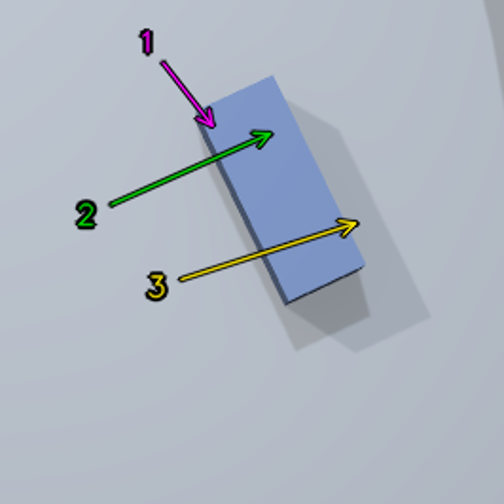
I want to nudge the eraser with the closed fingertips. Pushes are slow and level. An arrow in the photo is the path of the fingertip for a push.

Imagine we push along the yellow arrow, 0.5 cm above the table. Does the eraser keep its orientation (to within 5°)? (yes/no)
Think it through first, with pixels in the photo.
The push goes from (180, 279) to (355, 223).
In the photo, it goes mostly right.
The center of mass is at (278, 192).
The push's line passes below the center of mass.
Pushing right, below the center of mass, turns it counterclockwise.
Answer: no
